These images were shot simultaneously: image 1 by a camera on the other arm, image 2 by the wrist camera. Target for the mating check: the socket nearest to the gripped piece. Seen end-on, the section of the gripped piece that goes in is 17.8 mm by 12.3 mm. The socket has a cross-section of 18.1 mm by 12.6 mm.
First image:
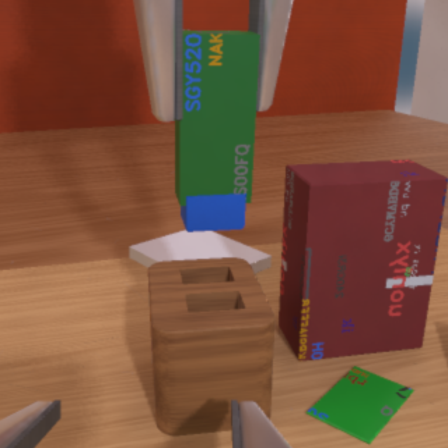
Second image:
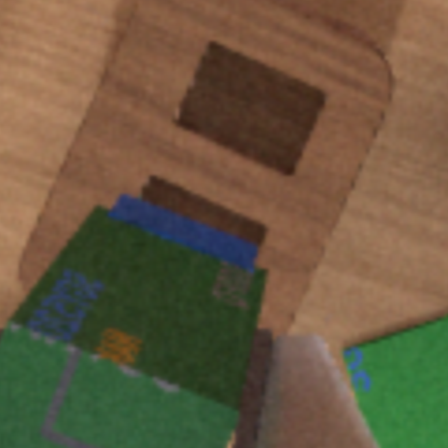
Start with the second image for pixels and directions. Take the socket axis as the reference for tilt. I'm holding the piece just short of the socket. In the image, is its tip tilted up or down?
Up
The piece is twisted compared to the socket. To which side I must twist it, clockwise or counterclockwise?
Clockwise
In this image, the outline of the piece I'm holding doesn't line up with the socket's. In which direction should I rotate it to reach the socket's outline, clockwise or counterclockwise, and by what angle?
Clockwise, 3.0°.
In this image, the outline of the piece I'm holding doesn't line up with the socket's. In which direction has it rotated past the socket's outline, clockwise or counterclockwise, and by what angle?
Counterclockwise, 3.0°.
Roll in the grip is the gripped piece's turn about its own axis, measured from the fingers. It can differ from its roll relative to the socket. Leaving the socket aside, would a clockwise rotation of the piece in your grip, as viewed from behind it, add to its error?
Yes
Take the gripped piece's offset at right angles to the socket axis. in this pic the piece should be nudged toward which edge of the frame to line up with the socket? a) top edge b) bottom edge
b
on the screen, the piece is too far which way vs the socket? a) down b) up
b
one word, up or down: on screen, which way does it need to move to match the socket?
down
